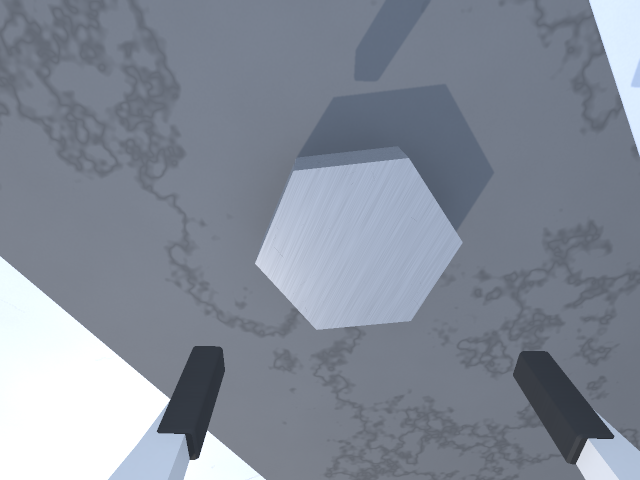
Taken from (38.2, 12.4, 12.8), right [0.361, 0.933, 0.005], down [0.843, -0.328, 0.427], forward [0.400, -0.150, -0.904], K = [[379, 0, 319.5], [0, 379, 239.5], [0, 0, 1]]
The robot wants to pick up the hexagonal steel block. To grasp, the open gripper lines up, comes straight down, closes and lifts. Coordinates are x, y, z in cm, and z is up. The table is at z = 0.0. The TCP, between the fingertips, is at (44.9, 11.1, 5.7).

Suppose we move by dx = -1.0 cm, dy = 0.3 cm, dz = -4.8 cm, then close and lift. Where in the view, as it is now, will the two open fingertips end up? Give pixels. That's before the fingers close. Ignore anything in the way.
(251, 239) and (456, 243)

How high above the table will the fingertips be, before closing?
0.9 cm

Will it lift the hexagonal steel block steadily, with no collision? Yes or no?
Yes
